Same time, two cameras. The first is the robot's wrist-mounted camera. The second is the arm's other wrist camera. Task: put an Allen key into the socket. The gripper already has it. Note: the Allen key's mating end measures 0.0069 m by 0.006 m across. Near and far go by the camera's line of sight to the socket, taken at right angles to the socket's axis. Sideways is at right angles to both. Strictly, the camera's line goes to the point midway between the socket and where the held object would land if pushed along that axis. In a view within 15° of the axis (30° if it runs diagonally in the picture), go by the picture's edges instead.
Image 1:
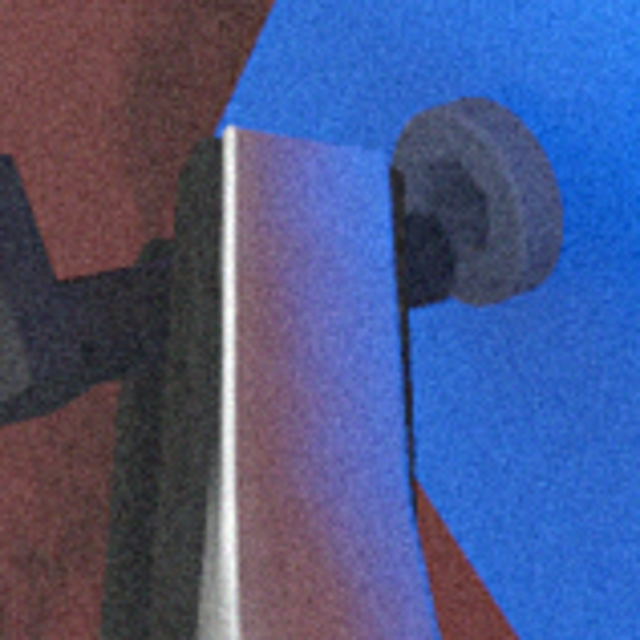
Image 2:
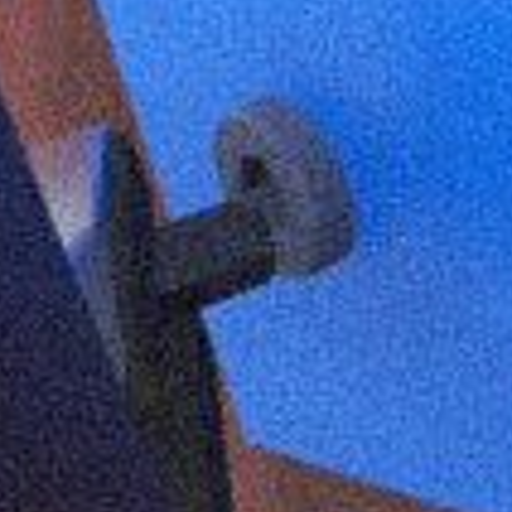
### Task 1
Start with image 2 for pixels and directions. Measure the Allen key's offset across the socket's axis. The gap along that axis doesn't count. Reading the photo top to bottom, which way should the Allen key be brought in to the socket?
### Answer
Toward the top
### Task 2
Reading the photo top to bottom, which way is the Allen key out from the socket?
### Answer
Toward the bottom
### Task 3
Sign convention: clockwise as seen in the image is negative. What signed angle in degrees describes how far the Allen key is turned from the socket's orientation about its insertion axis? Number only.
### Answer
-8.2
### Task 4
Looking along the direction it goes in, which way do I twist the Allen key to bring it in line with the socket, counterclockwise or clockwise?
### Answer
Twist it 8.2° counterclockwise.
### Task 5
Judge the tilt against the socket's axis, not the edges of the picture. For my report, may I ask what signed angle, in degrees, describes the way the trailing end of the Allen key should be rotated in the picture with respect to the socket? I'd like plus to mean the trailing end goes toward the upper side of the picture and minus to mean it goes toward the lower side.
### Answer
-4.8°
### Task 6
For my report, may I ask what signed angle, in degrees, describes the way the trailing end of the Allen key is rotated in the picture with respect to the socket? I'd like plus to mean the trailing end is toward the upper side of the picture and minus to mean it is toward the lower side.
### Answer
+4.8°
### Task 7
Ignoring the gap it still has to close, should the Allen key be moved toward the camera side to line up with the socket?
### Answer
No
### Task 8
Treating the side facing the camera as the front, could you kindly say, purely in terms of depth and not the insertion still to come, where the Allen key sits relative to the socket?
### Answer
In front of it
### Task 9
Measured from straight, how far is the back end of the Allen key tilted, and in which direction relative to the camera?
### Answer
3.6°, away from the camera
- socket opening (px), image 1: [451, 208]
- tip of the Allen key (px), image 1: [430, 254]
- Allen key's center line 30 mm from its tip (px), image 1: [39, 340]
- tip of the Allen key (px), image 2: [258, 237]
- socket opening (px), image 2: [261, 197]
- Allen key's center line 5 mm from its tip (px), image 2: [200, 259]
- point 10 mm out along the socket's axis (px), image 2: [153, 249]
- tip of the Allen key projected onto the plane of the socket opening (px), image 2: [281, 226]
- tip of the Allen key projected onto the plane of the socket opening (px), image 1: [453, 246]
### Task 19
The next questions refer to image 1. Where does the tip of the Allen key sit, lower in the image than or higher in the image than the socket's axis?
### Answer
lower
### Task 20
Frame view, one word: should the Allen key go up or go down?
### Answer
up
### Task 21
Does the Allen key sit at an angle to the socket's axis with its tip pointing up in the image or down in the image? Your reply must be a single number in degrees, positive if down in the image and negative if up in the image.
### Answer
5.9
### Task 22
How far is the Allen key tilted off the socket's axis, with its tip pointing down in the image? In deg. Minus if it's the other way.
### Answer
5.9
